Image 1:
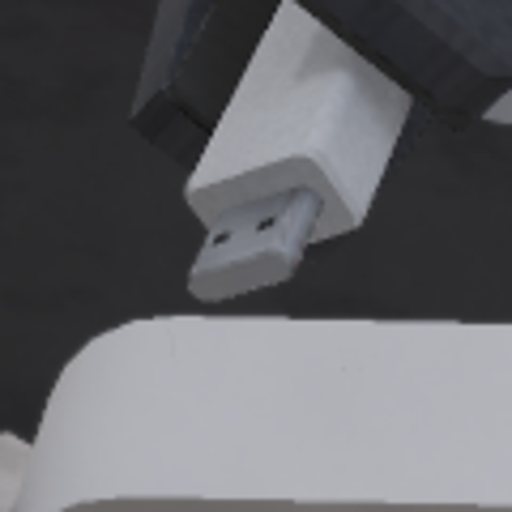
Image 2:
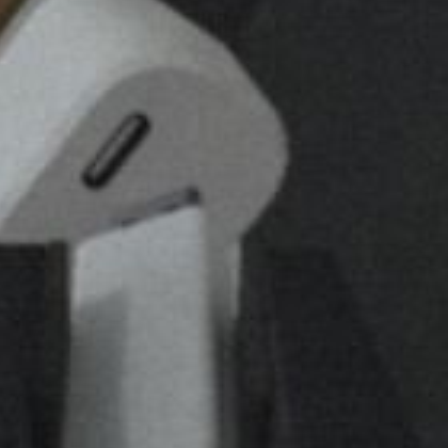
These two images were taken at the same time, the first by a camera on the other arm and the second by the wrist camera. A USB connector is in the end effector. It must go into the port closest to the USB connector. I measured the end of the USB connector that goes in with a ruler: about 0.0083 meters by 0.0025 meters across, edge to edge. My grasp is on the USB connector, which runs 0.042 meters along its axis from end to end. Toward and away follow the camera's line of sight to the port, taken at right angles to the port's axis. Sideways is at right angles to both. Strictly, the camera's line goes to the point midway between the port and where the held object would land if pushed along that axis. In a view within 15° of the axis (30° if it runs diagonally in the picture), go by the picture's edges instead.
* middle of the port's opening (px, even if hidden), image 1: (234, 394)
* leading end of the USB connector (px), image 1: (239, 278)
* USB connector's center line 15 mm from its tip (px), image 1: (304, 138)
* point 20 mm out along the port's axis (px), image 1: (266, 236)
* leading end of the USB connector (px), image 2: (155, 208)
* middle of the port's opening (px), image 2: (116, 151)
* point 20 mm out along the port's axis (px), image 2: (183, 268)
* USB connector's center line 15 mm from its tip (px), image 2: (153, 314)
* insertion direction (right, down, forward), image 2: [-0.30, -0.55, 0.78]
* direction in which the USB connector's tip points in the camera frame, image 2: [0.00, -0.59, 0.80]
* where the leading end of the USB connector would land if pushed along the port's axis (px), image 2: (115, 138)
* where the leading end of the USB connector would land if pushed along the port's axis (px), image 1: (216, 380)

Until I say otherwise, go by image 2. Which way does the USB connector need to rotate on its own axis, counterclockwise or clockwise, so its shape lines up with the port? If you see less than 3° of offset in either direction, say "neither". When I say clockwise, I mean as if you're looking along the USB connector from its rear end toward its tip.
counterclockwise

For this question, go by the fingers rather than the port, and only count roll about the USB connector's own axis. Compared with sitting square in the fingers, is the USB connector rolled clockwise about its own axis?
no

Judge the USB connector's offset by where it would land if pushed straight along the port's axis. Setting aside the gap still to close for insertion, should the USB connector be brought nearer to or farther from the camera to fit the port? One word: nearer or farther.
farther

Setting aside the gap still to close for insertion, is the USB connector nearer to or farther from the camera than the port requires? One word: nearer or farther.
nearer
